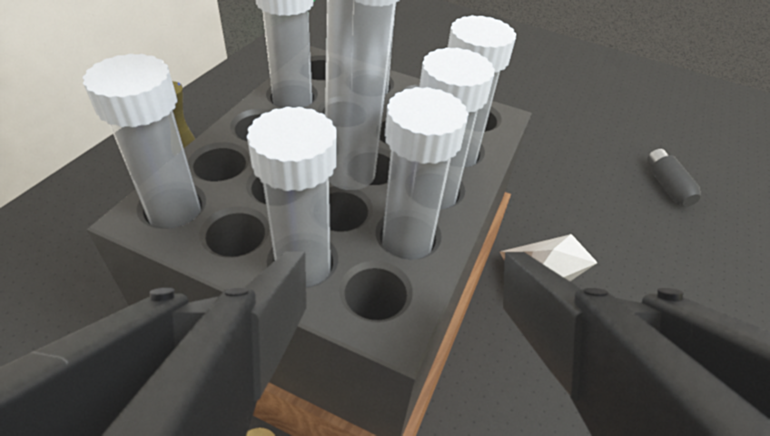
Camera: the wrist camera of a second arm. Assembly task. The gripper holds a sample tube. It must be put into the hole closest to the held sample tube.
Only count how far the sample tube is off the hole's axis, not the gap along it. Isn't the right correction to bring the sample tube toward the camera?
Yes

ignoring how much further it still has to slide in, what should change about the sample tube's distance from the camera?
make it closer

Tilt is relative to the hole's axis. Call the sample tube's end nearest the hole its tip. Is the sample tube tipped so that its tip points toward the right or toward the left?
Its tip points toward the left.

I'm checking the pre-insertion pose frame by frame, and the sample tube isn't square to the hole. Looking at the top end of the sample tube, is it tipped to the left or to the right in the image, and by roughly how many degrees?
To the right, about 2°

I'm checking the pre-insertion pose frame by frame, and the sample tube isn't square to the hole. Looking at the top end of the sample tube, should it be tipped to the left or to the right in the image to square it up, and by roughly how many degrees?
To the left, about 2°

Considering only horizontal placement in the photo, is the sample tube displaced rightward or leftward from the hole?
It's displaced rightward.
